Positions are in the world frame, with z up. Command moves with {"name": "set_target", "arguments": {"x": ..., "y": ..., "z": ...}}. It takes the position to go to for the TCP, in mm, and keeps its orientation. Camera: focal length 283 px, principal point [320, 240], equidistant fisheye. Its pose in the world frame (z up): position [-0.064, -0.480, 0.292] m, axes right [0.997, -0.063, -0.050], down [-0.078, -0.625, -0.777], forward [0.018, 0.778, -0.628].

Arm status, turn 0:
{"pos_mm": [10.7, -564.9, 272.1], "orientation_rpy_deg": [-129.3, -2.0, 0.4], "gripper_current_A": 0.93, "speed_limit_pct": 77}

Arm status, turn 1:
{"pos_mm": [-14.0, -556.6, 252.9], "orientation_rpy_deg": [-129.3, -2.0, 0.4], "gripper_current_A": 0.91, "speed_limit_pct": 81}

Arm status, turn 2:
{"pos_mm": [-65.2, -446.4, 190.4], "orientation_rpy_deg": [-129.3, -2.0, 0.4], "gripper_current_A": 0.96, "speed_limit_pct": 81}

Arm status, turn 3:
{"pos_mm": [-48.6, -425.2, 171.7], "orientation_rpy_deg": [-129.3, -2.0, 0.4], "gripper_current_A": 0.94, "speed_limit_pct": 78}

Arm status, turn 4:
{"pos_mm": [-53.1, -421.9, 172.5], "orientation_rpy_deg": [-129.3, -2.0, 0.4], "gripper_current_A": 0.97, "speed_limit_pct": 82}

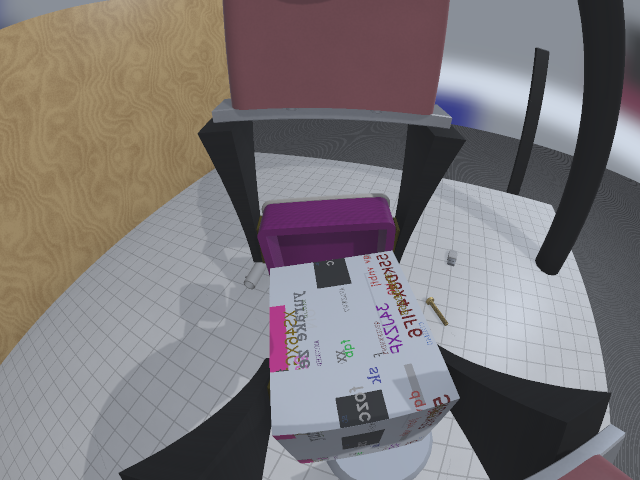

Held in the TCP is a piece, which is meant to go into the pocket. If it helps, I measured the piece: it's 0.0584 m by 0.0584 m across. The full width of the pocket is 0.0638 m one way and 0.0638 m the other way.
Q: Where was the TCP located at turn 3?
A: [-48.6, -425.2, 171.7]

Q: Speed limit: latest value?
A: 82%

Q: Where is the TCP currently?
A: [-53.1, -421.9, 172.5]

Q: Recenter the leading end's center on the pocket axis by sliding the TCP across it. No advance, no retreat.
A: {"name": "set_target", "arguments": {"x": -55.8, "y": -421.5, "z": 169.1}}

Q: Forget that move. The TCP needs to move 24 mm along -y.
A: {"name": "set_target", "arguments": {"x": -53.1, "y": -445.9, "z": 172.5}}
